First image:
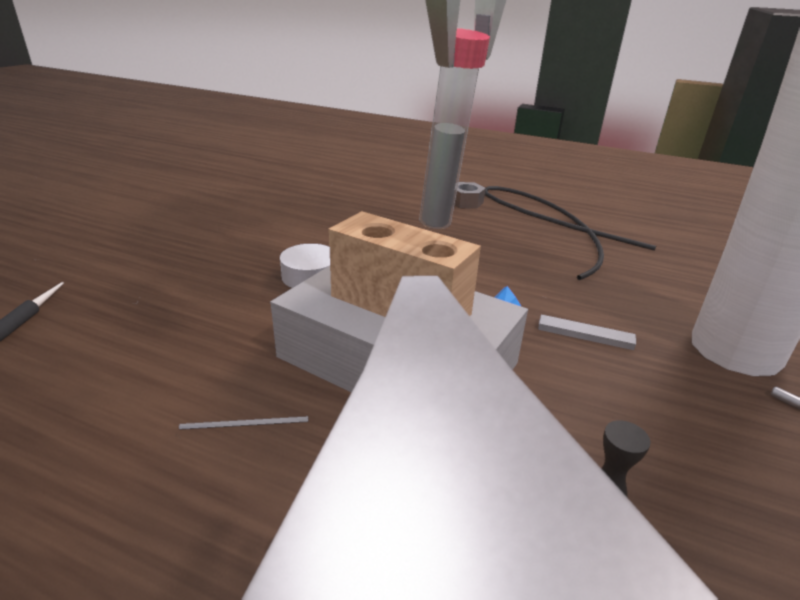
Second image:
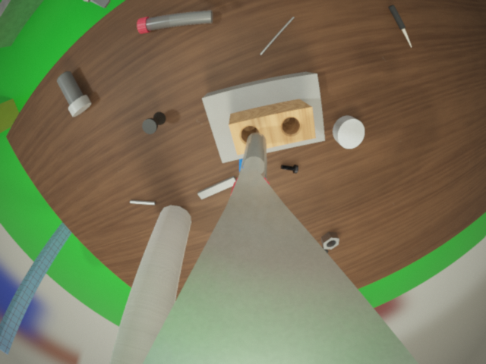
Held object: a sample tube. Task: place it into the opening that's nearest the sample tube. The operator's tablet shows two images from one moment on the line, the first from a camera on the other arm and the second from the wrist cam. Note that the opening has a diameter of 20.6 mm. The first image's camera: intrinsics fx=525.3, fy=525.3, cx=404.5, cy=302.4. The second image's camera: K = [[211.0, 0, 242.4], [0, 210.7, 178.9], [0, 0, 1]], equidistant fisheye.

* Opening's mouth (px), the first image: (438, 248)
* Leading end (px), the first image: (434, 222)
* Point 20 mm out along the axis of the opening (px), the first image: (440, 219)
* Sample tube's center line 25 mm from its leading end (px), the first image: (440, 184)
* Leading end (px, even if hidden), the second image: (256, 141)
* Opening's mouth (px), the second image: (250, 135)
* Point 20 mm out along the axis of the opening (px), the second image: (251, 141)
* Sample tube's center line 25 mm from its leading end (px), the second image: (255, 150)
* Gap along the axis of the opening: 16 mm
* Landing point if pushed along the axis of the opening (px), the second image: (255, 136)
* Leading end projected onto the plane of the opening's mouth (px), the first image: (433, 245)

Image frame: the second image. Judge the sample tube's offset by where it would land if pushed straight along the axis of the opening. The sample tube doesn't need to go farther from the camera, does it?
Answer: No, it doesn't.

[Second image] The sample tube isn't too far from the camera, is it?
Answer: Yes, it is.

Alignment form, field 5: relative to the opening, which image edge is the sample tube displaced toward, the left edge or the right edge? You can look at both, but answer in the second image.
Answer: Right edge

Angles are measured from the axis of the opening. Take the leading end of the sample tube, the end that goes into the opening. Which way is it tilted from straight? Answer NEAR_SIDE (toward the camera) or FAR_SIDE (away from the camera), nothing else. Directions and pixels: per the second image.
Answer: FAR_SIDE

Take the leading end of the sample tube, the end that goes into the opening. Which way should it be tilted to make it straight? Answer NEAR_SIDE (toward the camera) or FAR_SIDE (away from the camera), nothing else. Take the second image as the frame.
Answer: NEAR_SIDE

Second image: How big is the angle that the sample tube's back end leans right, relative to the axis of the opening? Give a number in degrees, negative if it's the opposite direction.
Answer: -6

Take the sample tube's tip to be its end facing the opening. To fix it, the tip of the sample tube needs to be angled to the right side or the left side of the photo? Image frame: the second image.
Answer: It needs to be angled to the left side.

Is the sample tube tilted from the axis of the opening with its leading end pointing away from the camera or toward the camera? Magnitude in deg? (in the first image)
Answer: 5 deg away

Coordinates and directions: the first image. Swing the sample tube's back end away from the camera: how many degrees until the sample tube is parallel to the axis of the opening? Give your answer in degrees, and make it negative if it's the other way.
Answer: 5
